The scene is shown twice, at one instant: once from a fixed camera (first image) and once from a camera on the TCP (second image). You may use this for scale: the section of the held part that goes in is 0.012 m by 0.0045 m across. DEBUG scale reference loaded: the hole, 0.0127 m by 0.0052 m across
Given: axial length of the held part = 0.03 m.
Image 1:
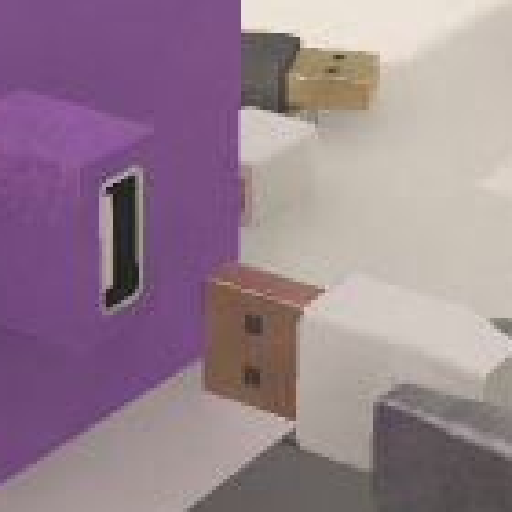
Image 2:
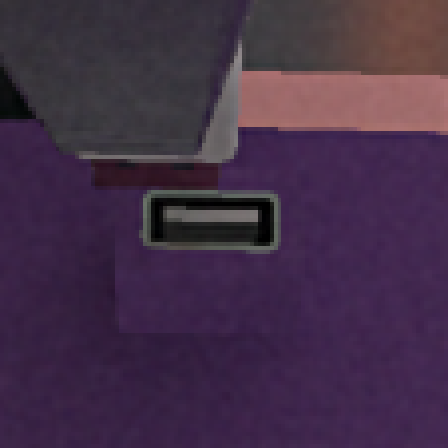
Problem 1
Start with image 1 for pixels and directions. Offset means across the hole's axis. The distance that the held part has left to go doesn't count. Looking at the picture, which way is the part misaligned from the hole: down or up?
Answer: Down

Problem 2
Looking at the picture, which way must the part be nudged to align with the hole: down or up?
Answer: Up

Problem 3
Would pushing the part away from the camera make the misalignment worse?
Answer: Yes
